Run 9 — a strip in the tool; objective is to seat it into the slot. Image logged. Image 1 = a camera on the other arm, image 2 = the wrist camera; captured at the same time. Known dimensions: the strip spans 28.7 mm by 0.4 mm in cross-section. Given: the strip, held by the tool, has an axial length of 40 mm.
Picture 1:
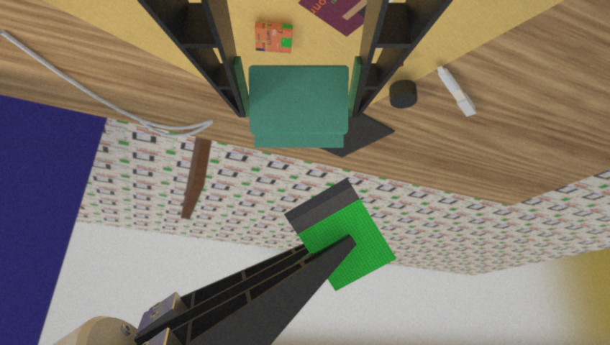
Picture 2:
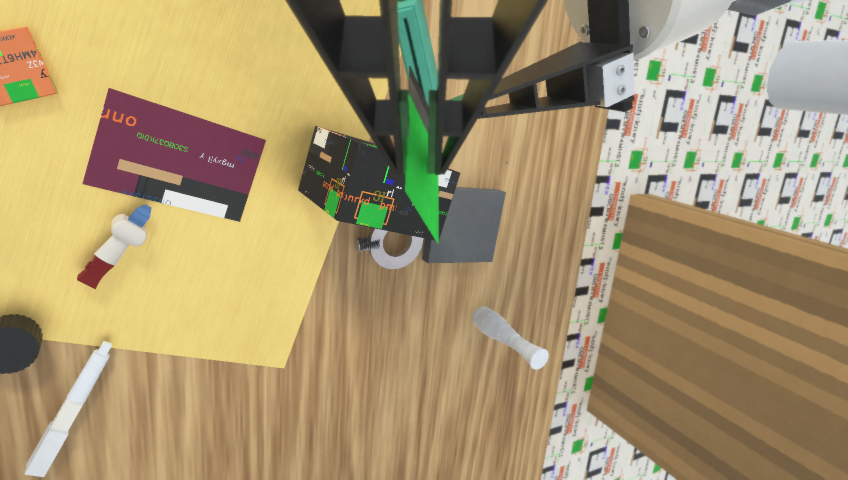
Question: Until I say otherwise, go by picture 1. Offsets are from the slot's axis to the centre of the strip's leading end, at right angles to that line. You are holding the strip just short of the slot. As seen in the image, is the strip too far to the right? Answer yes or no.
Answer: Yes
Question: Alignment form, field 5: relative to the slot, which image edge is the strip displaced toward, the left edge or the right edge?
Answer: Right edge
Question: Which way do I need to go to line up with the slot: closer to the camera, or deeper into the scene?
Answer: Deeper into the scene.
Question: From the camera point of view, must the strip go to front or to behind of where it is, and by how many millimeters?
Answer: To behind, 2.4 mm
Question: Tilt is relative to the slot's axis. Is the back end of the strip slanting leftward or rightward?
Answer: It slants rightward.
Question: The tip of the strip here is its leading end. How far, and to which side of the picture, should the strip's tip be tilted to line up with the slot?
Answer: 31.7° to the right
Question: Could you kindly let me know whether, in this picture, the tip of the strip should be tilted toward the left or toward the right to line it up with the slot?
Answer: The tip should be tilted toward the right.
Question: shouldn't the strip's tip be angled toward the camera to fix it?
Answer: no
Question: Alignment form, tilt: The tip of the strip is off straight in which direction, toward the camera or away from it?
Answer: The tip is off straight by 6.7° toward the camera.
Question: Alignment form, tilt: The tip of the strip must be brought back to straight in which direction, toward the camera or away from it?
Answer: The tip must be brought back 6.7° away from the camera.
